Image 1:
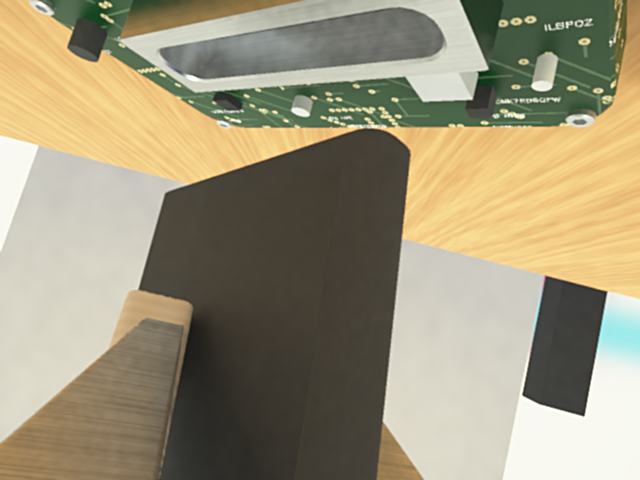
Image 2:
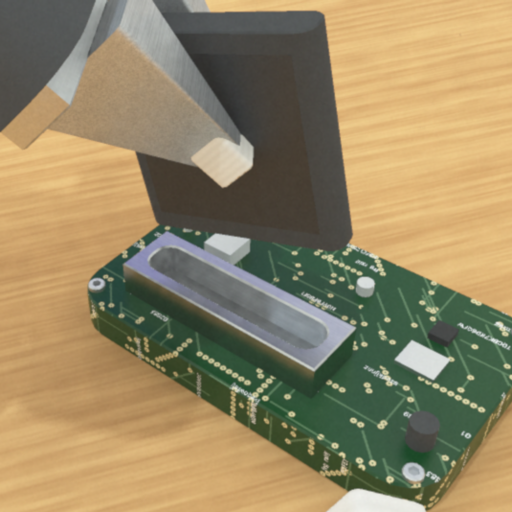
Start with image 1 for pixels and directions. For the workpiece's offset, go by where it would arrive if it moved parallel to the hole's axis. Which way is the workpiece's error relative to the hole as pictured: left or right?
Right
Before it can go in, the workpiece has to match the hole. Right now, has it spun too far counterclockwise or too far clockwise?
counterclockwise
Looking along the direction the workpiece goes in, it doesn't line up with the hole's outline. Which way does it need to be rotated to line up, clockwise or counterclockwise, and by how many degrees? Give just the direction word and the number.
clockwise 11
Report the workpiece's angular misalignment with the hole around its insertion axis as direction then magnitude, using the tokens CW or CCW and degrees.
CCW 11
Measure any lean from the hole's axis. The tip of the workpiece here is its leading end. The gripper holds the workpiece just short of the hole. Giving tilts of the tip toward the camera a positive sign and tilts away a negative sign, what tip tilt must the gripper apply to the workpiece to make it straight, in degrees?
+11°
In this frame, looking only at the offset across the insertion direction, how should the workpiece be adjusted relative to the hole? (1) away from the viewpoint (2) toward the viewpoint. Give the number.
2
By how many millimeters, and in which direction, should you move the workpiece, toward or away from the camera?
4 mm toward the camera
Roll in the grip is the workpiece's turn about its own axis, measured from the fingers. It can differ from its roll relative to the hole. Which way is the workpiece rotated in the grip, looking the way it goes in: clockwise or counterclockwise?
clockwise
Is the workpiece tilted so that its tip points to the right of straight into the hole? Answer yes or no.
no
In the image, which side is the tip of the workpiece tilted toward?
Left
